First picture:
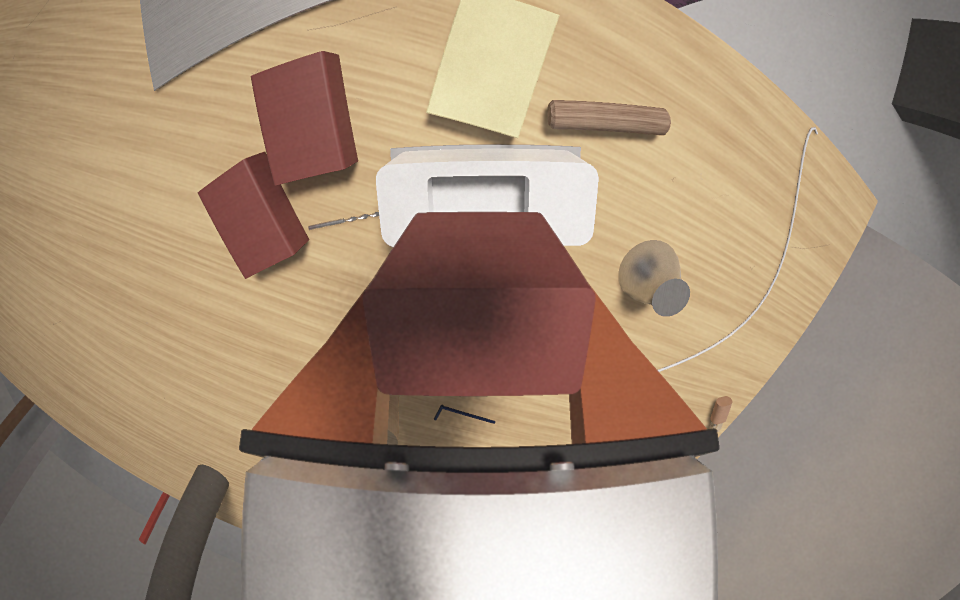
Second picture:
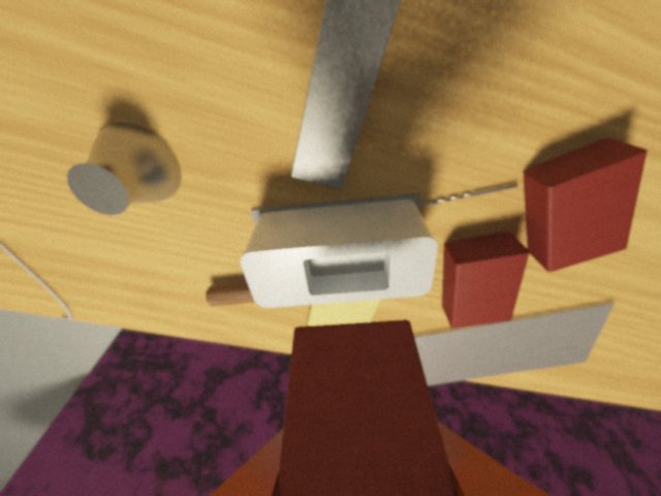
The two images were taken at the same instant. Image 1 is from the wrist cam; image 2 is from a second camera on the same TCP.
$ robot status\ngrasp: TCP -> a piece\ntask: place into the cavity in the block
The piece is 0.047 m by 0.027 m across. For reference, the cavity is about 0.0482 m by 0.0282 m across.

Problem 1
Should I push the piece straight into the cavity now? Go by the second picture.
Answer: No. Tilt the piece's rear end 4 deg closer to the camera, pivoting on its leading end. Shift the piece 3 mm farther from the camera. Then push it straight in.
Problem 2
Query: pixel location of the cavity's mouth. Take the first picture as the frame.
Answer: [478, 204]
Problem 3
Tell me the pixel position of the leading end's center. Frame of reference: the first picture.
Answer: [478, 247]
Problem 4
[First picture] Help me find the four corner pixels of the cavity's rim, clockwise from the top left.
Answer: [426, 177], [529, 175], [527, 231], [430, 232]
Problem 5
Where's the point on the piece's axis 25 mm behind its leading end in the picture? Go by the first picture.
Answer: [478, 272]
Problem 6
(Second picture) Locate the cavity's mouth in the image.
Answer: [347, 275]
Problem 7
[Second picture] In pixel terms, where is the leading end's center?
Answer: [352, 341]
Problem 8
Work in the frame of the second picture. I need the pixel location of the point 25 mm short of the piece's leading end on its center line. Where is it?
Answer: [357, 402]
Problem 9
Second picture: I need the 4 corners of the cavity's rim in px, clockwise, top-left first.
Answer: [301, 259], [390, 251], [389, 289], [309, 296]
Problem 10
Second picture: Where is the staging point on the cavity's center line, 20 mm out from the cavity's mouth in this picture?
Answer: [349, 300]
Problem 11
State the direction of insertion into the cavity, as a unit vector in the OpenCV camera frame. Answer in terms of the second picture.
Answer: [-0.01, -0.60, 0.80]
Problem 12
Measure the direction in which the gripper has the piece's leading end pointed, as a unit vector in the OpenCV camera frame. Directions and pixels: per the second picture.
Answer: [-0.02, -0.66, 0.75]
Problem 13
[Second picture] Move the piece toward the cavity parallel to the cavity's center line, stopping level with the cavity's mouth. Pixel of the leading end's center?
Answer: [347, 271]
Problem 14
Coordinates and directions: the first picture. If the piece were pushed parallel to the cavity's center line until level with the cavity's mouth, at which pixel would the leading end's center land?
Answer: [478, 210]
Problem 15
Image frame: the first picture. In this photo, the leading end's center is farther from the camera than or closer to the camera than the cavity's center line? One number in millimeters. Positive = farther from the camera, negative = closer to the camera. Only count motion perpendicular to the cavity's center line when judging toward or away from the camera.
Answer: +3
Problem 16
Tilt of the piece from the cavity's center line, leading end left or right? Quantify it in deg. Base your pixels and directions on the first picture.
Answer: 0 deg
